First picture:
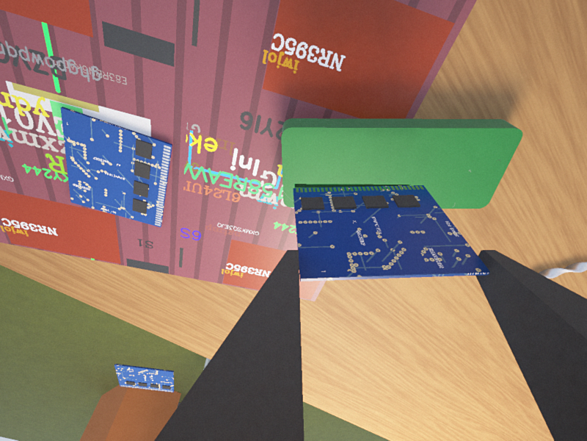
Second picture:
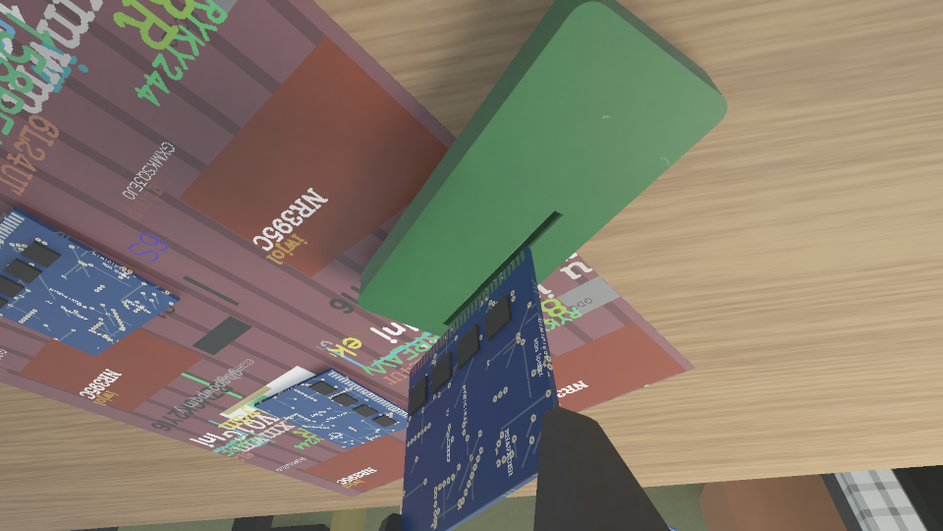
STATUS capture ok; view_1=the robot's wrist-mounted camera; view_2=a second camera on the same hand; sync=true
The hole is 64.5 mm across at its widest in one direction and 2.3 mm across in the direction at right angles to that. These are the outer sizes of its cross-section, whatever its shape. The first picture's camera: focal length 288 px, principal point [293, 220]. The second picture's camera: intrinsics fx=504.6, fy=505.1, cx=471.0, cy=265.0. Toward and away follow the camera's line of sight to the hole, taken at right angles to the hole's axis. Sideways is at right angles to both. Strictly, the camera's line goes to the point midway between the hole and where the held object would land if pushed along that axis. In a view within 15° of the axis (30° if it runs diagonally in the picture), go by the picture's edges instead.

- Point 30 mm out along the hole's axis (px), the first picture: [361, 218]
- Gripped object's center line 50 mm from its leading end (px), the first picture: [390, 262]
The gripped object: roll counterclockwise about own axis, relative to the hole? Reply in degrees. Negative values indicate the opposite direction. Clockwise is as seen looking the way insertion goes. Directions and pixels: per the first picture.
0
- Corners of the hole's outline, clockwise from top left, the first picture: [295, 184], [408, 184], [407, 188], [295, 187]
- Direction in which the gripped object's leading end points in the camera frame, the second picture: [-0.04, -0.69, 0.72]
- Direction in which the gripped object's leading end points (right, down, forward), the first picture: [-0.04, -0.61, 0.79]
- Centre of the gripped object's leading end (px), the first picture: [358, 187]
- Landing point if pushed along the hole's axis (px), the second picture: [463, 265]
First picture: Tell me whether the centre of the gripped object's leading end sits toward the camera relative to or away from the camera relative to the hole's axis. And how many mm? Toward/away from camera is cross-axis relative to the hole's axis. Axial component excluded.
Toward, 11.2 mm
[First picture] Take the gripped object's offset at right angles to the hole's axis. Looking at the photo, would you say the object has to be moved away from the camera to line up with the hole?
Yes
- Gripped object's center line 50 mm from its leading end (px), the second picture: [469, 487]
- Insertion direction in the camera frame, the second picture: [-0.01, -0.73, 0.69]
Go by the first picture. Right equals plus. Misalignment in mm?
3.0 mm
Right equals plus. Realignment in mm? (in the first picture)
-3.0 mm
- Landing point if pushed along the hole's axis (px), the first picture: [352, 168]
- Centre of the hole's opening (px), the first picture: [351, 186]
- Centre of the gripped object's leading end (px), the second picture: [463, 316]
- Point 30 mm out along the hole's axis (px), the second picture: [499, 353]
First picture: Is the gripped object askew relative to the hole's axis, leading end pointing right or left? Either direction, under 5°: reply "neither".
neither
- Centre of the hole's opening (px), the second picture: [494, 276]
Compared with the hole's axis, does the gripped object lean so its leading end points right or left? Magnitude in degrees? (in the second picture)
Left, 2°
